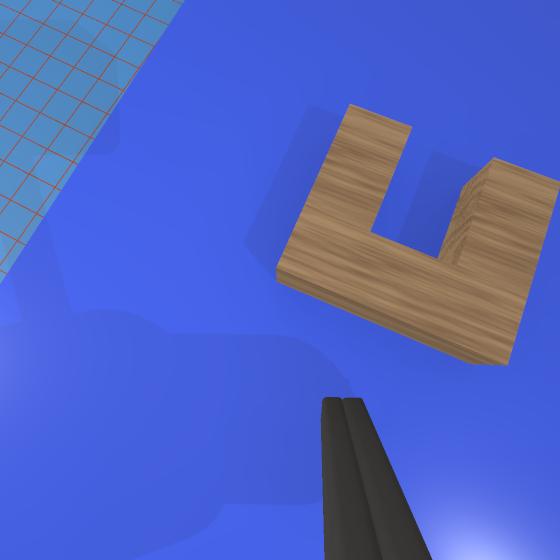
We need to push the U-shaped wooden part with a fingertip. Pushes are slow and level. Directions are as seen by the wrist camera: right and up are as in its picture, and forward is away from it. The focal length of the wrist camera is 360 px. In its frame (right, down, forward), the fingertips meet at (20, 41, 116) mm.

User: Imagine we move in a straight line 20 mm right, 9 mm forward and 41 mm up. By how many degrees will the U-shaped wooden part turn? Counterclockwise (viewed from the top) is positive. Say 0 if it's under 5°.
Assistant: 0

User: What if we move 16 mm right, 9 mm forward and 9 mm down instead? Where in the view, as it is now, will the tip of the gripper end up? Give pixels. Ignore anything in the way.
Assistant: (382, 424)

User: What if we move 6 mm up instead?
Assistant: (340, 389)

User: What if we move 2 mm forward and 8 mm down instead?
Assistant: (340, 431)
